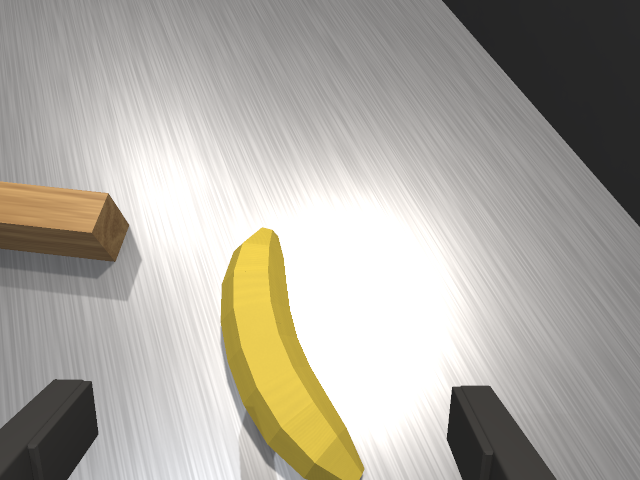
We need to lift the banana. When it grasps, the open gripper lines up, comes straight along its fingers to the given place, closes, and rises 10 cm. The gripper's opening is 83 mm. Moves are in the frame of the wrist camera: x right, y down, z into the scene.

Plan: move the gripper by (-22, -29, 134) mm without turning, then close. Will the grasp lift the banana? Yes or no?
Yes

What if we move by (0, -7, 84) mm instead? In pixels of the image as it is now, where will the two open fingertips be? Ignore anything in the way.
(193, 317) and (392, 320)

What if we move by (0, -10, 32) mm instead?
(147, 337) and (419, 341)
